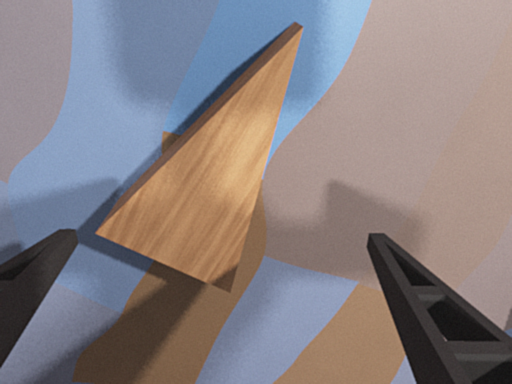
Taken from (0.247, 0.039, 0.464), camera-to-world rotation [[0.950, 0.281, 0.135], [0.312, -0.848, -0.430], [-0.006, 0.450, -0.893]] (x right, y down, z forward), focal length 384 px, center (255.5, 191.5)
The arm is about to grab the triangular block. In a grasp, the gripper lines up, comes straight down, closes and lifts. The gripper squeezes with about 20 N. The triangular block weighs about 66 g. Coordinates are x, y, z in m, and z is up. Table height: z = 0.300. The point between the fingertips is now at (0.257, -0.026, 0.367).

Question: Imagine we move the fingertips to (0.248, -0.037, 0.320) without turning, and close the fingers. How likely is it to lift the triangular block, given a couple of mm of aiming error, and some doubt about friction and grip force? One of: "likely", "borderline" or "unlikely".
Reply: likely

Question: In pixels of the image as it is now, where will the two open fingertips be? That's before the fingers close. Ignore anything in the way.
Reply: (99, 190) and (309, 193)

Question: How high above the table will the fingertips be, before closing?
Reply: 0.020 m

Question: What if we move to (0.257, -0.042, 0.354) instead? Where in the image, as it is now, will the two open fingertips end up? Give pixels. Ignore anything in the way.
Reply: (87, 250) and (339, 254)

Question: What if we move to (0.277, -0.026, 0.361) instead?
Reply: (146, 242) and (419, 246)

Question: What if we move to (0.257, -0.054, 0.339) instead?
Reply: (98, 254) and (319, 257)
